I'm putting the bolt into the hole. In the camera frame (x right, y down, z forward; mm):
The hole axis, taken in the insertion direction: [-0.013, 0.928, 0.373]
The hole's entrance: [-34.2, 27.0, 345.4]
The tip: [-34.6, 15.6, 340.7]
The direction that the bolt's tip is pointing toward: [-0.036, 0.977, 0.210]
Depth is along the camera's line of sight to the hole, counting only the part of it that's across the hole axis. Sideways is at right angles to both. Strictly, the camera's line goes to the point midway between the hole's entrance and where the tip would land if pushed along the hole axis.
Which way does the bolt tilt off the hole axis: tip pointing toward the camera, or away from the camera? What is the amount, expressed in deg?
toward, 10 degrees
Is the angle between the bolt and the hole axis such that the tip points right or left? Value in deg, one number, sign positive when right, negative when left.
-2
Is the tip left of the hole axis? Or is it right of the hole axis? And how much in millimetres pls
left, 1 mm
